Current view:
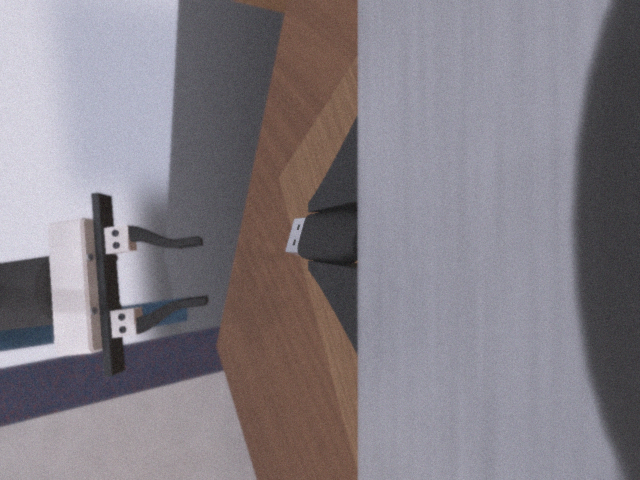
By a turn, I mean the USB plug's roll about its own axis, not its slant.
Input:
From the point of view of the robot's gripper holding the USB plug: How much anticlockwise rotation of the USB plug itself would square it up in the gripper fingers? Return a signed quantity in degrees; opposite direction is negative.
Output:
+17
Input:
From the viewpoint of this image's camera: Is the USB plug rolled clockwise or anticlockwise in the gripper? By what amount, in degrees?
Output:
17° clockwise
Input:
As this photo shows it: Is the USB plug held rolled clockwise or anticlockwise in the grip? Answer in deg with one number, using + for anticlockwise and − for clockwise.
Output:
-17
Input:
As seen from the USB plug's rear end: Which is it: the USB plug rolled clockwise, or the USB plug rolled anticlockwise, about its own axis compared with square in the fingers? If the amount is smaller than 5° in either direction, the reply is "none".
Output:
clockwise
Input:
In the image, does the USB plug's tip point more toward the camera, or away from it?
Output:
away
